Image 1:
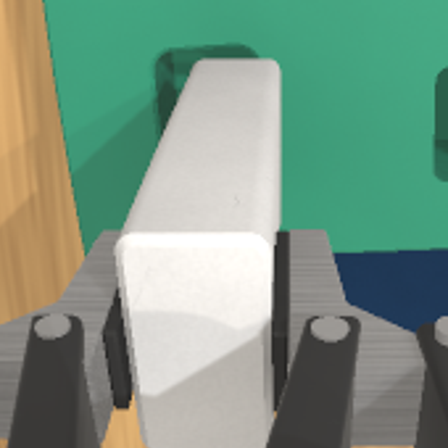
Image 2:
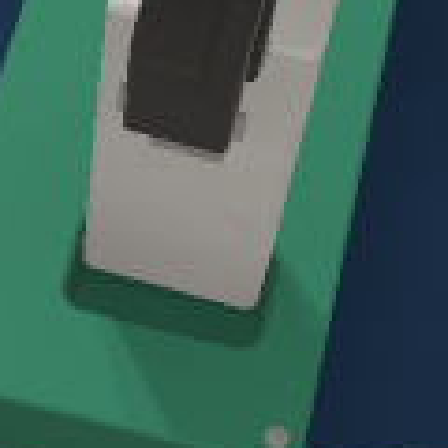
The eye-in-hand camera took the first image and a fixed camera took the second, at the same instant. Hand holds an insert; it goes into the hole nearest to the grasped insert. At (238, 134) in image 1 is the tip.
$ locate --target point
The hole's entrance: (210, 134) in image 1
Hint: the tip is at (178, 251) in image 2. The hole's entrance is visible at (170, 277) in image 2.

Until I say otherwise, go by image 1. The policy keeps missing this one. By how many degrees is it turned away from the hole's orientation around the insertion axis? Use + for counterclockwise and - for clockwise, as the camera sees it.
-3°
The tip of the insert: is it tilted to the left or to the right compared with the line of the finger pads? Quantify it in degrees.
0 deg
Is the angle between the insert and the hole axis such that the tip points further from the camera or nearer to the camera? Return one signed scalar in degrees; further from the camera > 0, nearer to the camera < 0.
0
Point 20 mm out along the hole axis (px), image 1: (201, 167)
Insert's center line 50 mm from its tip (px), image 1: (220, 233)
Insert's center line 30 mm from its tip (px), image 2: (192, 171)
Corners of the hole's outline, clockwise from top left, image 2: (87, 207), (279, 252), (257, 349), (60, 302)
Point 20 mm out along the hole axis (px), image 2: (179, 226)
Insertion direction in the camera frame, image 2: [0.02, 0.51, 0.86]
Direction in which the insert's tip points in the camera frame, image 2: [0.02, 0.51, 0.86]
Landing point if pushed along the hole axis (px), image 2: (178, 251)
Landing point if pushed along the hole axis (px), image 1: (238, 134)
